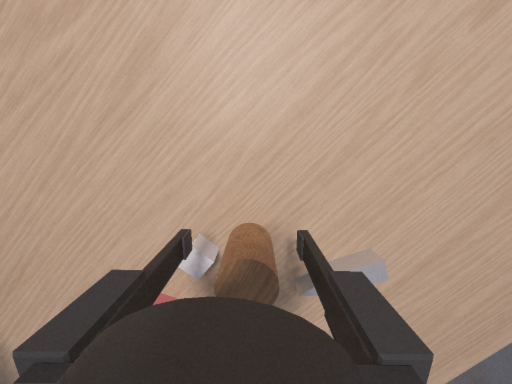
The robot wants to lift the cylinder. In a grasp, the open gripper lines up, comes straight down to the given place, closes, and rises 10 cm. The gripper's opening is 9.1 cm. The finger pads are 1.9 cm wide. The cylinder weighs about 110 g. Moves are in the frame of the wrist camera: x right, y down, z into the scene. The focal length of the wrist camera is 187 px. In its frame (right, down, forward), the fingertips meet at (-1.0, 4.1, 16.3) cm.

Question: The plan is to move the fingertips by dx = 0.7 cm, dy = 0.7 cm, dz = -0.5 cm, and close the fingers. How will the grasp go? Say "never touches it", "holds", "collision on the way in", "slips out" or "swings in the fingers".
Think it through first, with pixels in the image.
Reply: Open fingertips: (198, 249) and (305, 249)
Their height above the table: 7.0 cm
Way in: clear.
The fingers overlap it by 0.8 cm from their tips.
They meet a corner or a slope.
That's too steep for friction to hold.
Answer: slips out
